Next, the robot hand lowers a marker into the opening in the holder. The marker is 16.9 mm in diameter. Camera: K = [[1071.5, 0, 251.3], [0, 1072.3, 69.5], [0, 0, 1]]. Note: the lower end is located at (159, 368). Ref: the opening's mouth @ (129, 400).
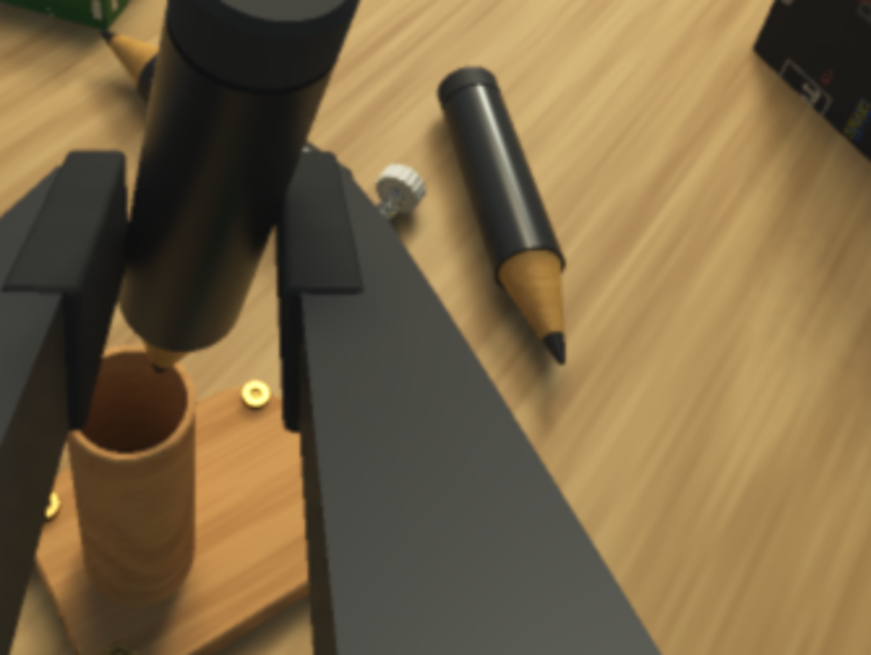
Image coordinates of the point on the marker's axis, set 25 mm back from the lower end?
(180, 293)
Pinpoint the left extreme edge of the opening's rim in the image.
(70, 404)
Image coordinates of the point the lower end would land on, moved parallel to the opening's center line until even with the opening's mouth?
(160, 400)
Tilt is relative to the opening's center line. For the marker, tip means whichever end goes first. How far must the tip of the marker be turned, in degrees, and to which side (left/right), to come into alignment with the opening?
6.7 degrees, right
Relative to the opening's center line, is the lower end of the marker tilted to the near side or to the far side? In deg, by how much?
11.4° to the far side
